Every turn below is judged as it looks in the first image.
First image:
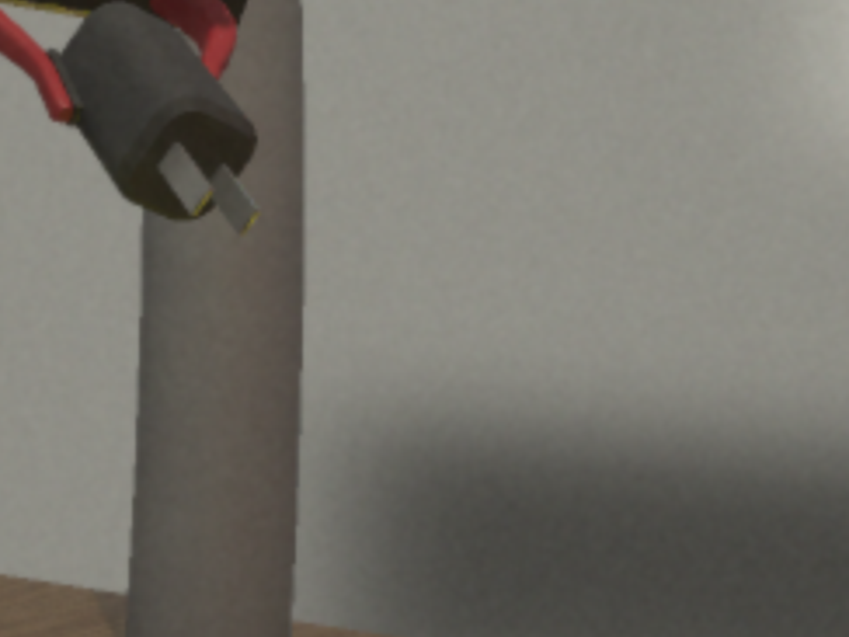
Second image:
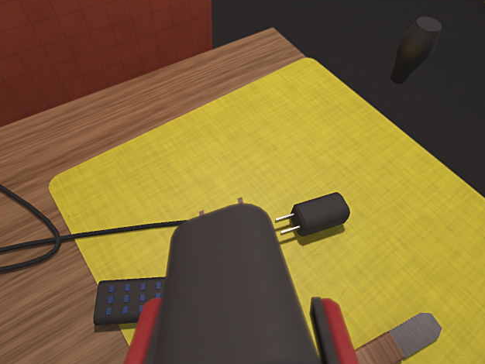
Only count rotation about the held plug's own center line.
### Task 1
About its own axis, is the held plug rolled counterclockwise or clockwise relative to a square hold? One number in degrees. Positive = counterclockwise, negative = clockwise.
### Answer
-18
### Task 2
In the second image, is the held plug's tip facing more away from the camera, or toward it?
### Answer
away
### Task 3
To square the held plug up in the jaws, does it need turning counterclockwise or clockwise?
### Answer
counterclockwise
